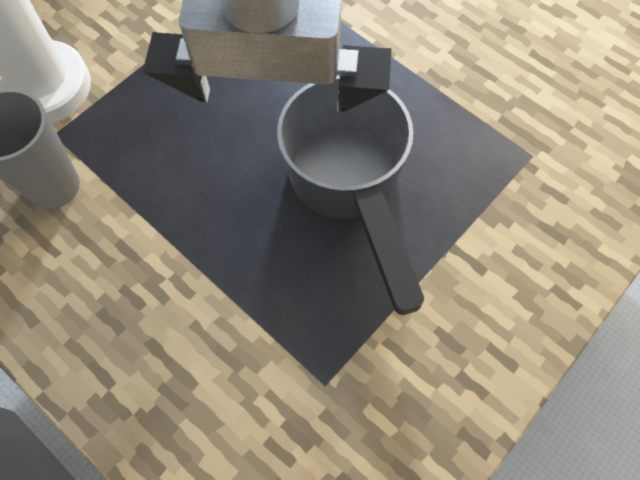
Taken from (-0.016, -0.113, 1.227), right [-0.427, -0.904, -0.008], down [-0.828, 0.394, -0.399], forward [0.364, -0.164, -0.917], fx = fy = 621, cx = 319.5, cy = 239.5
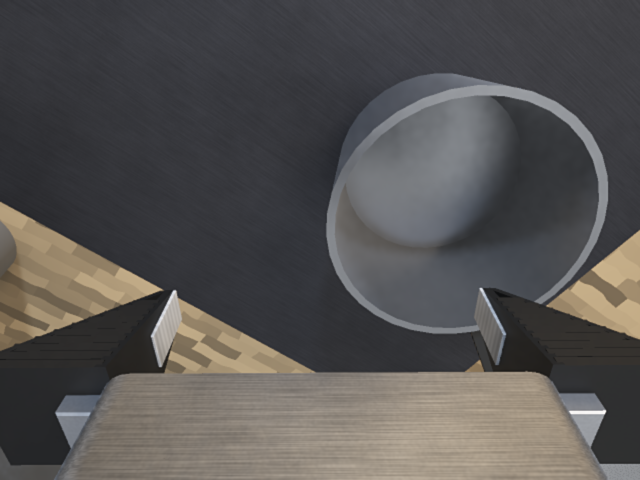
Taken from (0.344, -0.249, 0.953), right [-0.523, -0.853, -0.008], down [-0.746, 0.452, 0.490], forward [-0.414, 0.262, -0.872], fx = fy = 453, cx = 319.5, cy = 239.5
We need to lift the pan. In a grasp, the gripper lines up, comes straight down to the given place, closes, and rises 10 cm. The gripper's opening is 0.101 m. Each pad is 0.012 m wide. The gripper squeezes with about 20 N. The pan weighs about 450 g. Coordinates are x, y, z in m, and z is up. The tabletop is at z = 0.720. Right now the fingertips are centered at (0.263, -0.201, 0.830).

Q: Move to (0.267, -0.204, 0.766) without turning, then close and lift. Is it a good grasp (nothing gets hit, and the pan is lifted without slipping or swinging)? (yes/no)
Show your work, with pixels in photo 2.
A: Open fingertips: (217, 211) and (438, 208)
Their height above the table: 0.046 m
Way in: clear.
The fingers overlap it by 0.021 m from their tips.
Width at the pads: 0.005 m
Once gripped, the pads press on it about 5° from head-on.
Weight: about 450 g
Center of mass: (446, 202), 0.057 m horizontally from the middle of where it's gripped
The pads can hold that.
Answer: yes
